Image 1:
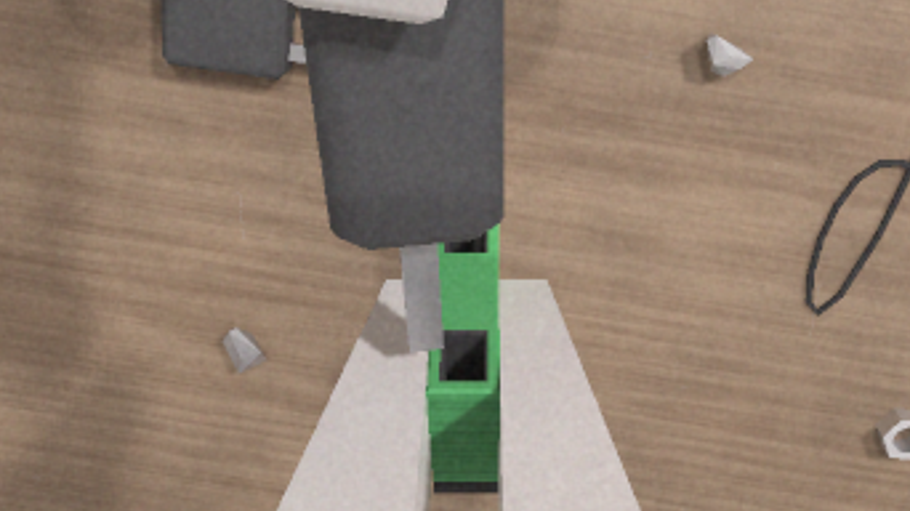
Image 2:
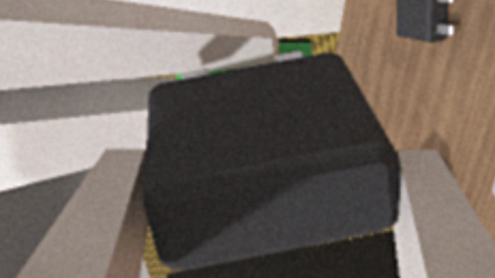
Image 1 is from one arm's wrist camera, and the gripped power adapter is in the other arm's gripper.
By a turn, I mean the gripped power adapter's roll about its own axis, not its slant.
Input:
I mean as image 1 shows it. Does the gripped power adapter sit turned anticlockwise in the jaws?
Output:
Yes
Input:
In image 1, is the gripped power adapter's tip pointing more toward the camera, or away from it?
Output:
Away
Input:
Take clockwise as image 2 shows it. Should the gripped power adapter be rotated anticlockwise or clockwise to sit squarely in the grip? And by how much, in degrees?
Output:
8.1° clockwise
